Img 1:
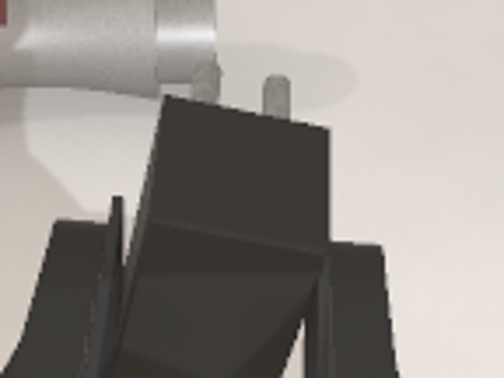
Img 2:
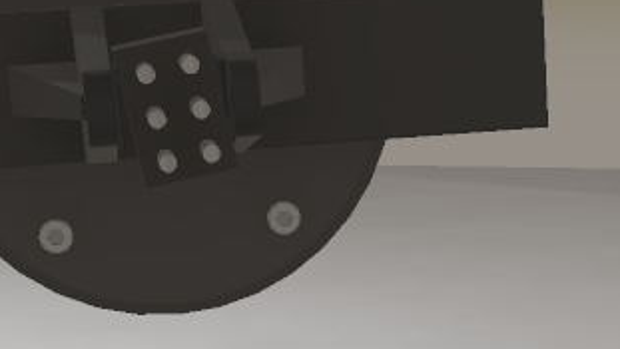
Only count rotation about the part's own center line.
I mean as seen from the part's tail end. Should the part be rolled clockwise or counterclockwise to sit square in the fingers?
Counterclockwise
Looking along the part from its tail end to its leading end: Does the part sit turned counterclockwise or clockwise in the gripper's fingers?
Clockwise
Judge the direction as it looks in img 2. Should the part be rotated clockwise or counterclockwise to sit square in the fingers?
Clockwise
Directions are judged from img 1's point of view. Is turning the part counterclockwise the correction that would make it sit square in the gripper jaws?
Yes
